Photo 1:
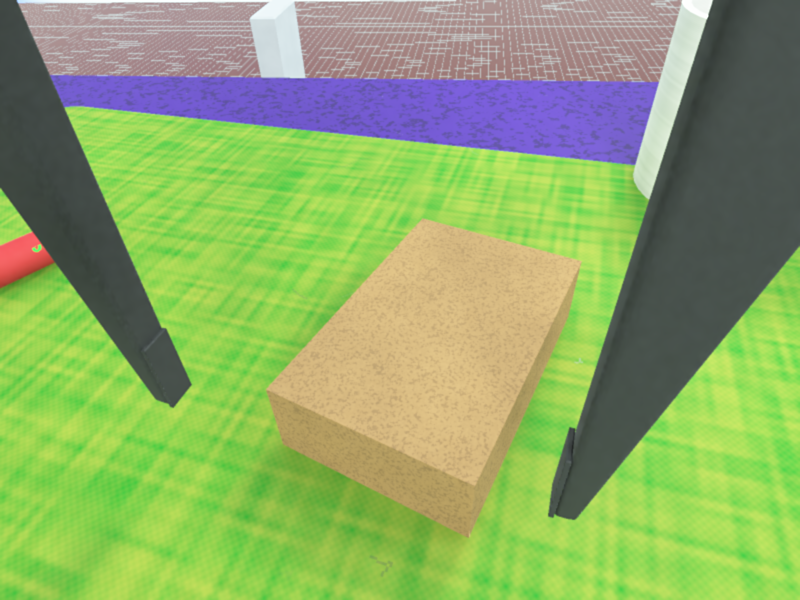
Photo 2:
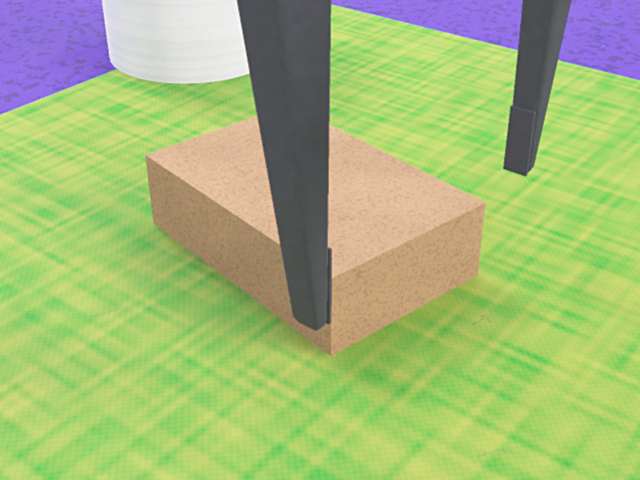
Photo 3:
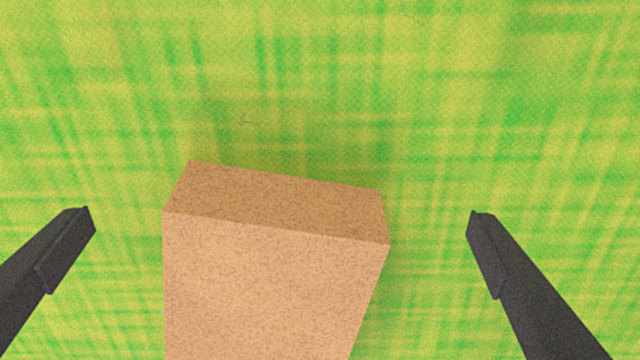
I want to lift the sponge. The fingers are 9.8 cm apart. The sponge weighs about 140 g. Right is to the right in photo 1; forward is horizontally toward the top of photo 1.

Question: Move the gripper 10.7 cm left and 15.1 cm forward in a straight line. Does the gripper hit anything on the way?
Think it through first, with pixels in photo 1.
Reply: Path of the gripper's tip: (349, 443) to (142, 166)
Height above the table: 3.1 cm to 3.1 cm
Nothing is in the way.
Answer: No
